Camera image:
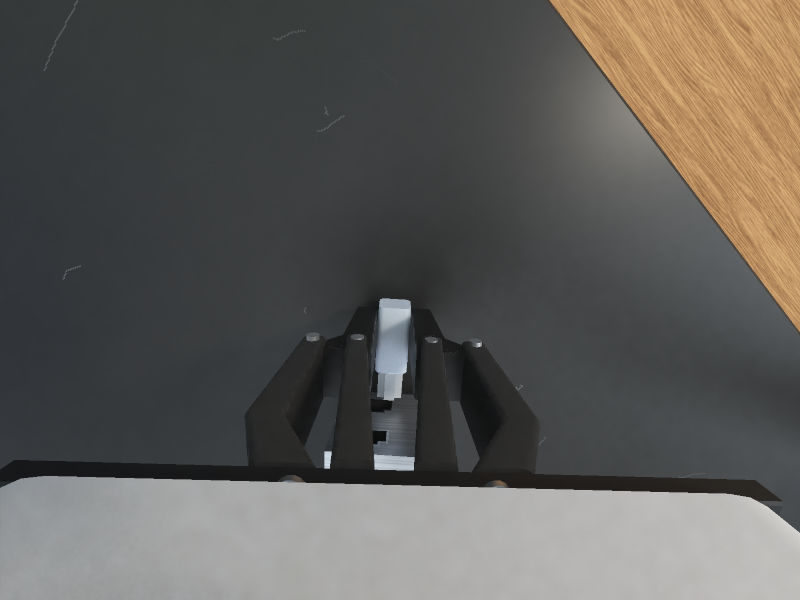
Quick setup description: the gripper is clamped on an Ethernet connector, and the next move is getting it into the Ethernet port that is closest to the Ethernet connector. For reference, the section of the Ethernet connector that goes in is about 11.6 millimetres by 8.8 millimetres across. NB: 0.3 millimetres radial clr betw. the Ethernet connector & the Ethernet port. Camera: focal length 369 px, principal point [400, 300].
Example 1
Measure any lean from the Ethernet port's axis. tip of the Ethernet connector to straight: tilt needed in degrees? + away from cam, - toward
-3°

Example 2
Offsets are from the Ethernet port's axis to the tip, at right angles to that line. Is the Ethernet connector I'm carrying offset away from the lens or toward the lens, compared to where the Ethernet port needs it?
It's offset away from the lens.

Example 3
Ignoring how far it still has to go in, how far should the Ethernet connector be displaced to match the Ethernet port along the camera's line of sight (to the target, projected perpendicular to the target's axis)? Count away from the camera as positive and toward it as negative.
-1.7 mm

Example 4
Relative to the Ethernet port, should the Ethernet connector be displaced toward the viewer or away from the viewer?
Toward the viewer

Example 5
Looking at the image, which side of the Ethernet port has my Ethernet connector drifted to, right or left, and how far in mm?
Right, 5.4 mm

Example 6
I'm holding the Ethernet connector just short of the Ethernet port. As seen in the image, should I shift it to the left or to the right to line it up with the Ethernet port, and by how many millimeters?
To the left, 5.4 mm
